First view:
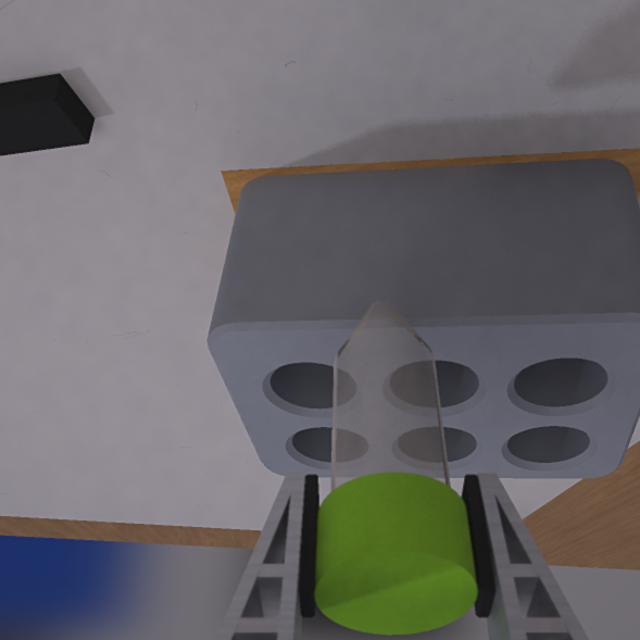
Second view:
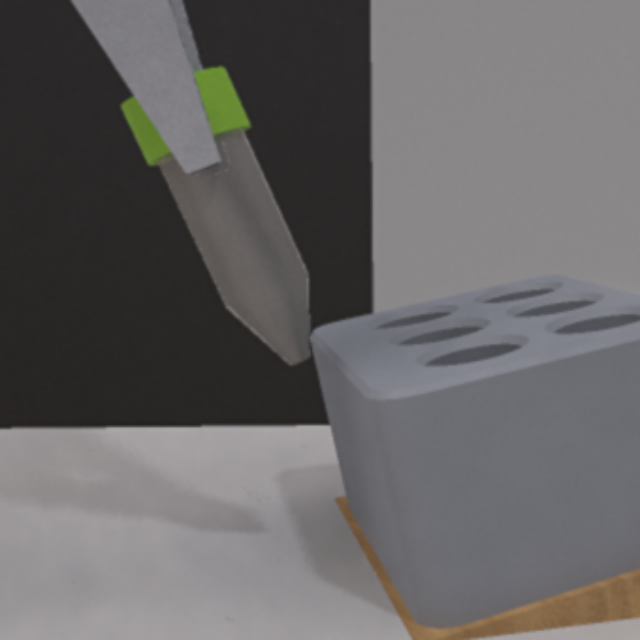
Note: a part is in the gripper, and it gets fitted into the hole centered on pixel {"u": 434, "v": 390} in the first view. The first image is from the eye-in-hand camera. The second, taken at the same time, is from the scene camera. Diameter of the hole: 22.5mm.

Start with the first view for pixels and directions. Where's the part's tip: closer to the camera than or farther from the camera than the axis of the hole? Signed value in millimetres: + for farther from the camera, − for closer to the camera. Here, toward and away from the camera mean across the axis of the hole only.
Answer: -35
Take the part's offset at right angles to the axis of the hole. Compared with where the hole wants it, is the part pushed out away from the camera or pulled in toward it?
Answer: Pulled in
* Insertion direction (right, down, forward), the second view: [0.17, 0.96, 0.23]
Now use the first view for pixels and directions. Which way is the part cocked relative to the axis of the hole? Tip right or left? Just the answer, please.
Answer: Left
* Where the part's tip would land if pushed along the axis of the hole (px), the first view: (382, 299)
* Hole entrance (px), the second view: (439, 331)
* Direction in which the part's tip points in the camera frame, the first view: [0.00, -0.67, 0.74]
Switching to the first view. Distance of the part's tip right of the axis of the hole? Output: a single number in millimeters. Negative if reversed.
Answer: -12
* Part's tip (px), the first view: (381, 309)
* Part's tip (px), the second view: (300, 360)
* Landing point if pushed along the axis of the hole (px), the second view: (302, 371)
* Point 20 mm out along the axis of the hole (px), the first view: (434, 461)
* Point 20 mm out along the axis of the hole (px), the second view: (423, 252)
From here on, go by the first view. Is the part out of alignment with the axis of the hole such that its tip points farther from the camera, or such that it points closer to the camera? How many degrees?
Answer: Farther, 11°
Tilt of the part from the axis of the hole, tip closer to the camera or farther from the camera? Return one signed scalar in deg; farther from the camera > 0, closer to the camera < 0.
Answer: 11
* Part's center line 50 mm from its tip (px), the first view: (391, 504)
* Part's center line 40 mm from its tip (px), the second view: (225, 198)
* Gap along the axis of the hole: 3 mm
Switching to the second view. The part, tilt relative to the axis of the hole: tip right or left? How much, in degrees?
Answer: Right, 12°
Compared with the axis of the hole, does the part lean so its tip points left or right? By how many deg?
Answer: Right, 12°
